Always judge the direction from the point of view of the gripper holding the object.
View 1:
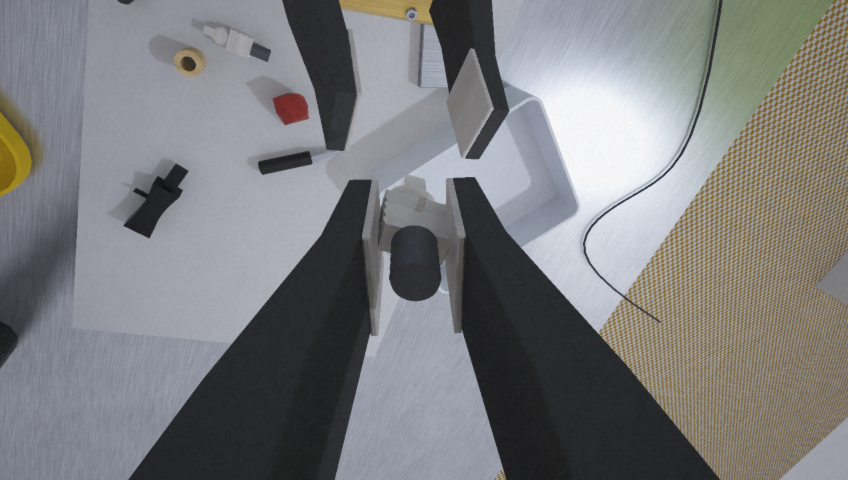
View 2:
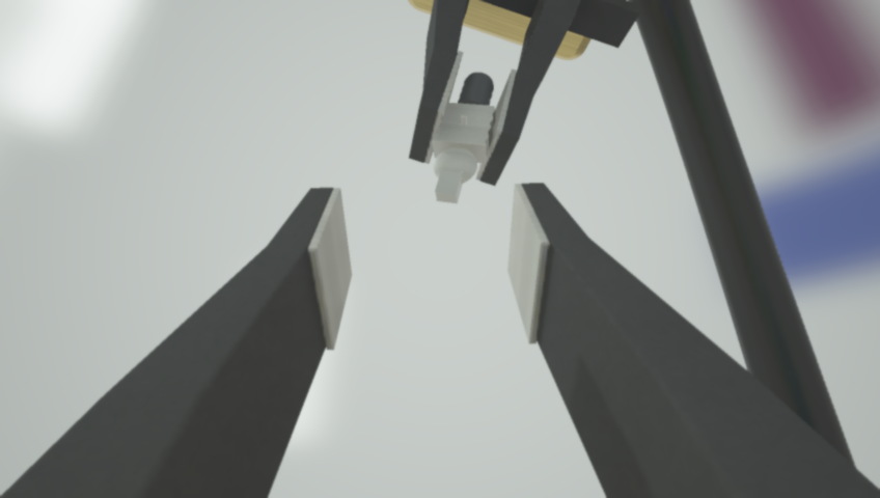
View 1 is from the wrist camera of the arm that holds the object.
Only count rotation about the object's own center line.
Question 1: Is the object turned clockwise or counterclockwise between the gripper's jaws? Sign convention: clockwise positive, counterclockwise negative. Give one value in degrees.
+18
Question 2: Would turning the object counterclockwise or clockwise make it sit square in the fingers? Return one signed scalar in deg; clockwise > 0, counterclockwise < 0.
-18
